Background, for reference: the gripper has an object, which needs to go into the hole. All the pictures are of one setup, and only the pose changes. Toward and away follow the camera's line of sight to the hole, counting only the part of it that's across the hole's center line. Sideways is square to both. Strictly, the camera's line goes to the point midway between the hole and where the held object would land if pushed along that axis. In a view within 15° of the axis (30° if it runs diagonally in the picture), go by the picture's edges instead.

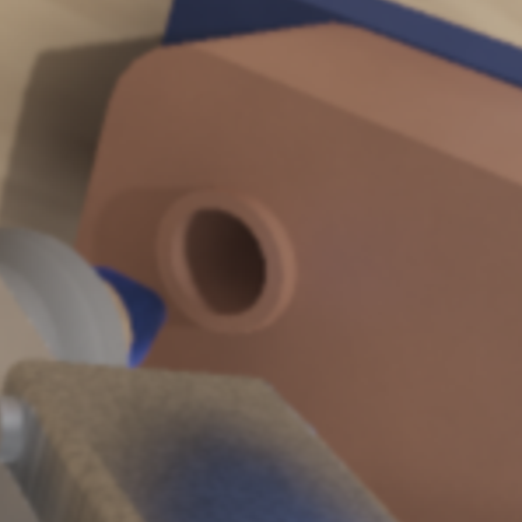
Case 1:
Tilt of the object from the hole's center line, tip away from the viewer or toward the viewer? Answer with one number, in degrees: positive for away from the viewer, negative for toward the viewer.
0

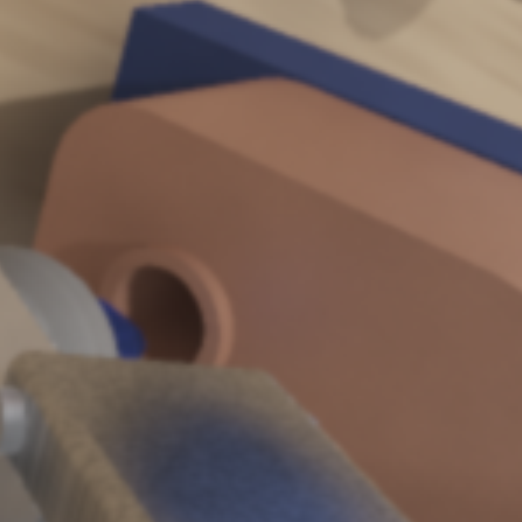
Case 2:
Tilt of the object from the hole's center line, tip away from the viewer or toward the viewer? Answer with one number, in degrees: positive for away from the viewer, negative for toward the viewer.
6

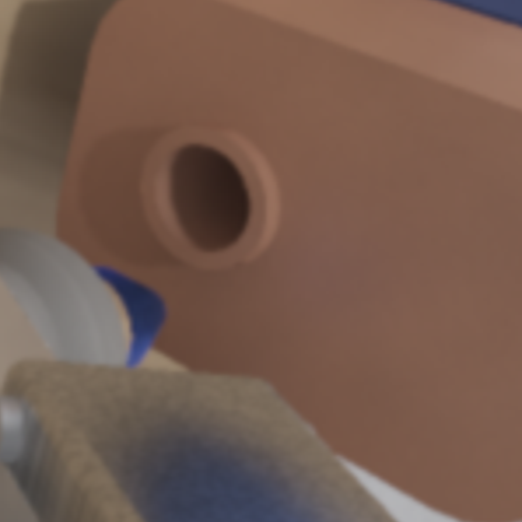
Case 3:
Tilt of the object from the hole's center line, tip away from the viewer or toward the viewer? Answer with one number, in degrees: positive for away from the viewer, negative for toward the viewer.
0
